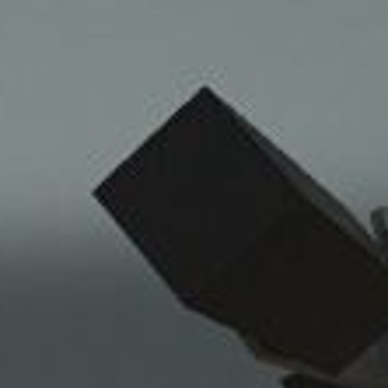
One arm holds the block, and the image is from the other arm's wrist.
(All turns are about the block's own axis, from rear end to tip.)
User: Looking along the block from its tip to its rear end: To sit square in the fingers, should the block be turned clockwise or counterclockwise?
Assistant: clockwise
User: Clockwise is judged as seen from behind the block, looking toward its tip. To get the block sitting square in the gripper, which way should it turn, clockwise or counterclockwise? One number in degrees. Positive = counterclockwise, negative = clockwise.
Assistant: 18
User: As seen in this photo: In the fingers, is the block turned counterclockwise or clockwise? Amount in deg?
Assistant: counterclockwise, 18°
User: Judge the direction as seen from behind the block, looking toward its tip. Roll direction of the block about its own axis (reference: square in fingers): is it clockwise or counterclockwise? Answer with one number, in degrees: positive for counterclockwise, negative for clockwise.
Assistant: -18
